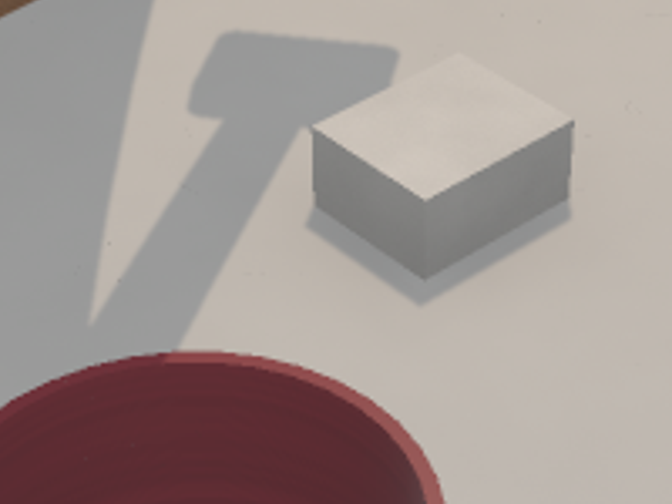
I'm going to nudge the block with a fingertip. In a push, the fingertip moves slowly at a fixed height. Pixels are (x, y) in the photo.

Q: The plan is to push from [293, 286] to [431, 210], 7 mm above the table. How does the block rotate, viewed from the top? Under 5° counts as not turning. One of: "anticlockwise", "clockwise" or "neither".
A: anticlockwise
